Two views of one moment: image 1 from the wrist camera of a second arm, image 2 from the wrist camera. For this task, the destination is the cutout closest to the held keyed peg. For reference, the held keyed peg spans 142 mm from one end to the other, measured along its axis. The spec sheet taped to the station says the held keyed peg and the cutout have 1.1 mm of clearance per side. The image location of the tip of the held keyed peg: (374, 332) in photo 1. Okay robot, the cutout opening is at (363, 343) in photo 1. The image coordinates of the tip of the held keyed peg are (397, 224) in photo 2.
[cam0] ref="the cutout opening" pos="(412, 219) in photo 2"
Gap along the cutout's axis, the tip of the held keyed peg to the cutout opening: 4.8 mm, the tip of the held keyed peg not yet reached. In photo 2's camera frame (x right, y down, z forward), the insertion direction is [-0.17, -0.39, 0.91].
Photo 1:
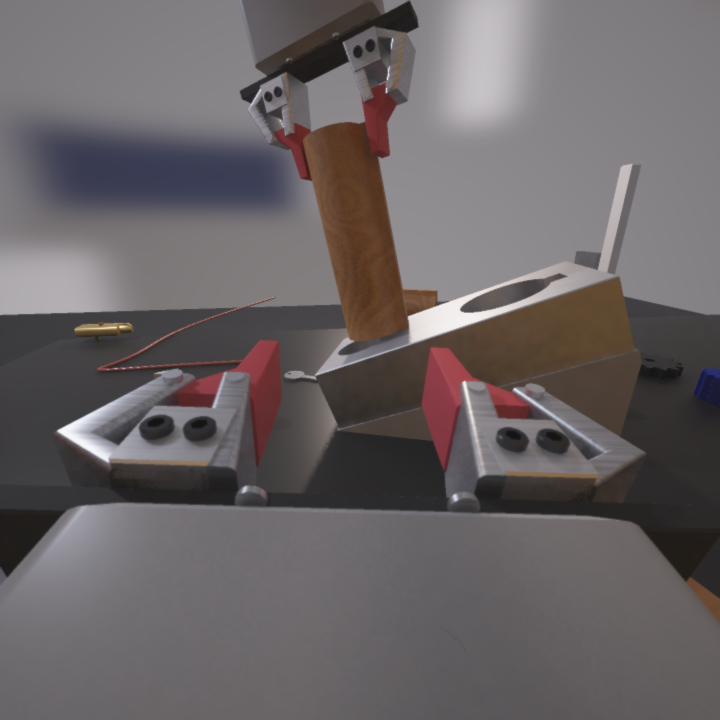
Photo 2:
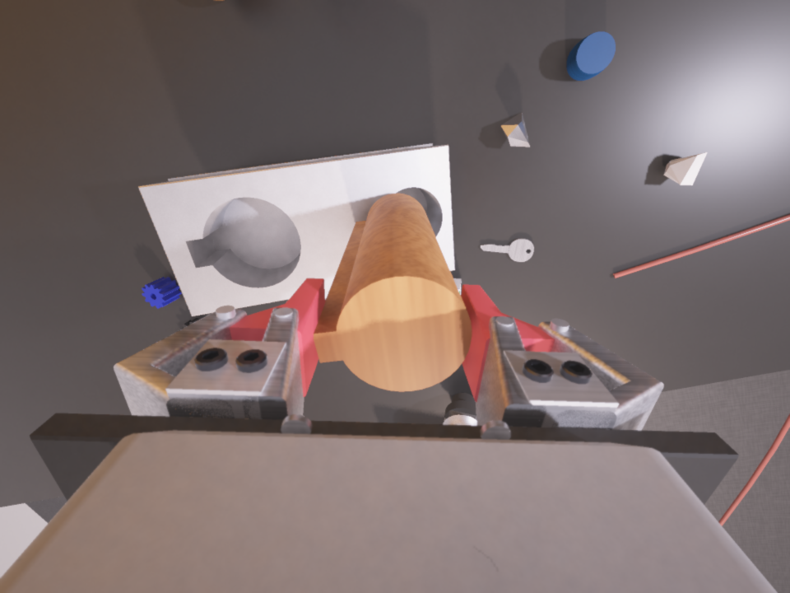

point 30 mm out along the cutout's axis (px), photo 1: (348, 308)
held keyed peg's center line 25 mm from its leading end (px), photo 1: (368, 301)
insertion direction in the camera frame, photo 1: [0.38, 0.89, 0.25]
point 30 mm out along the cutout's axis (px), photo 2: (423, 228)
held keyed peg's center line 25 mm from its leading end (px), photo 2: (397, 234)
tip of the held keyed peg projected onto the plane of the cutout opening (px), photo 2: (395, 223)
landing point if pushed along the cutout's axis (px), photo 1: (376, 338)
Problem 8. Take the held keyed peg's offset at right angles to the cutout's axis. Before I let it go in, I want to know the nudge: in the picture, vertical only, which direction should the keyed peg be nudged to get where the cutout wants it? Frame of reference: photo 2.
Up
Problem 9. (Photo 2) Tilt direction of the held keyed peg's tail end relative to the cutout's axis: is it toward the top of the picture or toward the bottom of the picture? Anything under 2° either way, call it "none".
down
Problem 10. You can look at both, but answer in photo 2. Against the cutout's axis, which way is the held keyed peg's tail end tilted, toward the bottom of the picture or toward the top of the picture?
down
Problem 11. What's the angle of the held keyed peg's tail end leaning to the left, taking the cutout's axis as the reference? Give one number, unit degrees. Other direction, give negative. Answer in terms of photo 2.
9.1
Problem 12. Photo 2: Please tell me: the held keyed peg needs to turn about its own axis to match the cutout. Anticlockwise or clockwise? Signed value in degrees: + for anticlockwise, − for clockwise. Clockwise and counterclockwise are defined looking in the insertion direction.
-0.4
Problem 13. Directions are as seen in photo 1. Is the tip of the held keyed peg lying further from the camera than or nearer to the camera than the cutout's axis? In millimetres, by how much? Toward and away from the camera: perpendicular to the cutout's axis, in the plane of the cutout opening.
2.8 mm nearer
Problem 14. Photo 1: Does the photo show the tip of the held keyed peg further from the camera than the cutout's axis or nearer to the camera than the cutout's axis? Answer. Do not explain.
nearer
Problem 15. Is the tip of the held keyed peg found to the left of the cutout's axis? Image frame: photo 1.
no
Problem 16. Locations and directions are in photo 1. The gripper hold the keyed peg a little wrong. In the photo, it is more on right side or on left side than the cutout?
Right side
